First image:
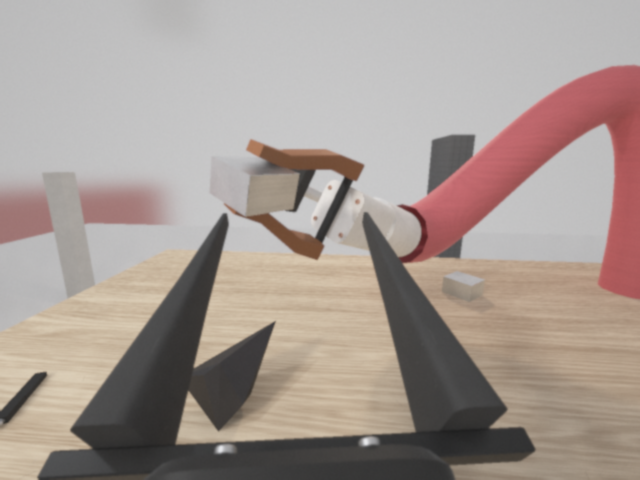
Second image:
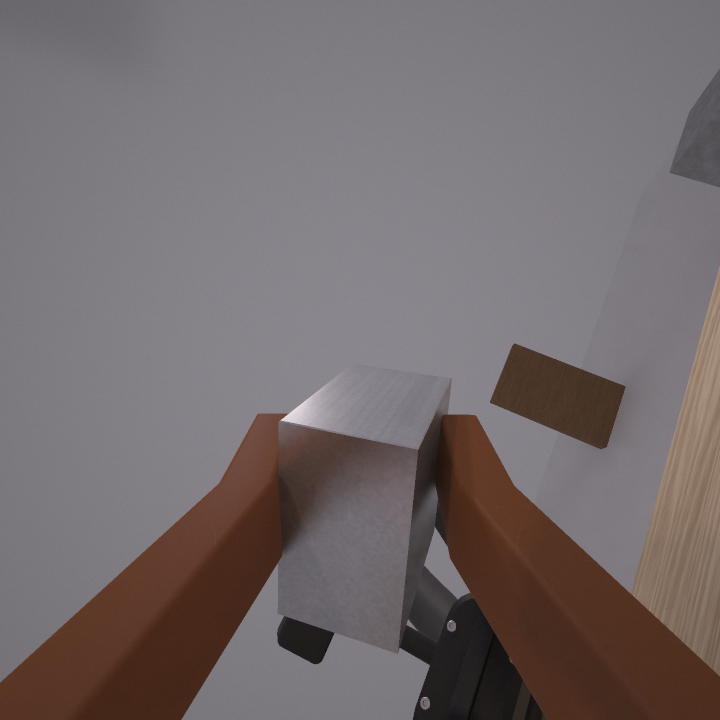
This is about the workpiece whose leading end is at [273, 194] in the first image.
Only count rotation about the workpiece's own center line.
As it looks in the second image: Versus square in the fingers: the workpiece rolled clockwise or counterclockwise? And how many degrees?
Clockwise, 18 degrees
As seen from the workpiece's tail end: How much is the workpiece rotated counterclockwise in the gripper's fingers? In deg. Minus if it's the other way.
-18
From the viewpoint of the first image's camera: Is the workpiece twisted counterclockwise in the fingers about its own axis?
Yes
